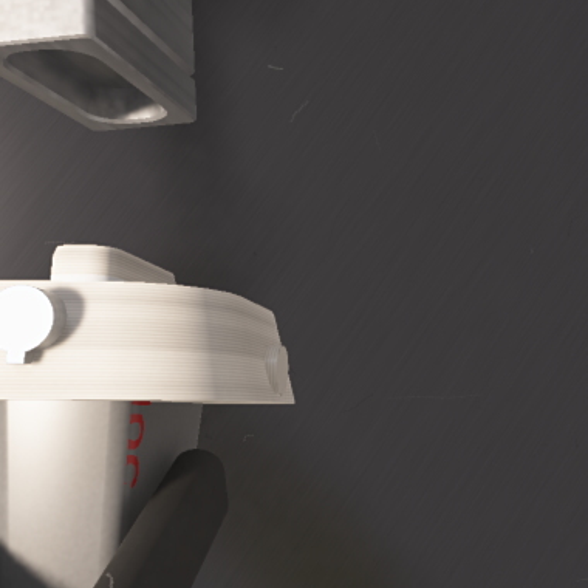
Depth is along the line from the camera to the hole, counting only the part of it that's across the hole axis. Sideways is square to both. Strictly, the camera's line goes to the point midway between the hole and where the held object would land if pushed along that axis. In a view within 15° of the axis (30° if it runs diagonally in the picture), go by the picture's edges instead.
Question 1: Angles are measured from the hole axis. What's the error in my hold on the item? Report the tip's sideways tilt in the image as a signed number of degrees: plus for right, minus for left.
5.2°

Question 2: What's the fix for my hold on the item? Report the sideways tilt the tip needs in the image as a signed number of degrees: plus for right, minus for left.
-5.2°

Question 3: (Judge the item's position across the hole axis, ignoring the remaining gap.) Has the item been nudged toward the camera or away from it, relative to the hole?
Toward it

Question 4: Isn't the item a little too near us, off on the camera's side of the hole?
Yes

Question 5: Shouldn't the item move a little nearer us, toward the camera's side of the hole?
No

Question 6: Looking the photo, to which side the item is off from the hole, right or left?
Right

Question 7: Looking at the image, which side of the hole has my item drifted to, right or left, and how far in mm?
Right, 3.2 mm

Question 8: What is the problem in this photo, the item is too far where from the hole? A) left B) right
B
